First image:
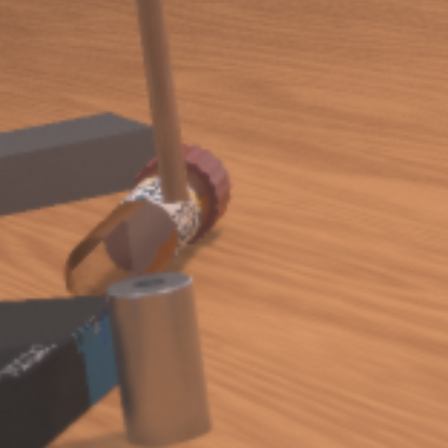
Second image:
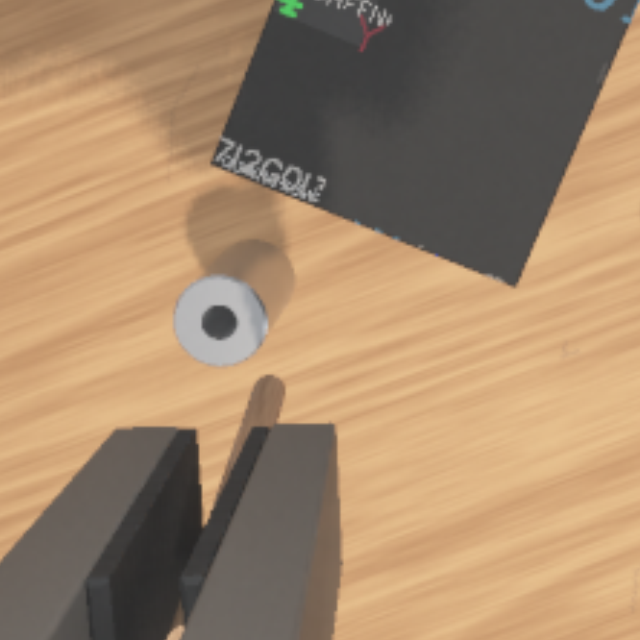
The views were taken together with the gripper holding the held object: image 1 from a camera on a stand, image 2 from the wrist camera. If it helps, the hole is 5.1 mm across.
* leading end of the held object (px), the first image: (176, 201)
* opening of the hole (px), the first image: (148, 283)
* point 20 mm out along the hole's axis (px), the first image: (131, 156)
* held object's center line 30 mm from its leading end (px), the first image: (150, 13)
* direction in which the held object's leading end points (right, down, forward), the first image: [0.13, 0.99, 0.03]
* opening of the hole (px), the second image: (219, 322)
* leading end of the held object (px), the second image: (269, 390)
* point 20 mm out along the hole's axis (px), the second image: (181, 368)
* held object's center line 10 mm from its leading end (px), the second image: (261, 418)
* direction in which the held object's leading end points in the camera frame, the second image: [-0.11, -0.14, 0.98]
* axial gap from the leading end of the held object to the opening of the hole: 10.3 mm
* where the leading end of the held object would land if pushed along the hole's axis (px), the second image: (283, 365)
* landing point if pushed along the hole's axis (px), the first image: (184, 265)
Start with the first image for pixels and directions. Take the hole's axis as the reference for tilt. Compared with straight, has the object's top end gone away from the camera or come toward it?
Away
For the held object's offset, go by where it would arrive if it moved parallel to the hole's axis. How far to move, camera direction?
9.2 mm toward the camera.
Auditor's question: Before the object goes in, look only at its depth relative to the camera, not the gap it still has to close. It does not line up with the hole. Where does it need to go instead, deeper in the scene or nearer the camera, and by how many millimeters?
Nearer the camera, 9.2 mm
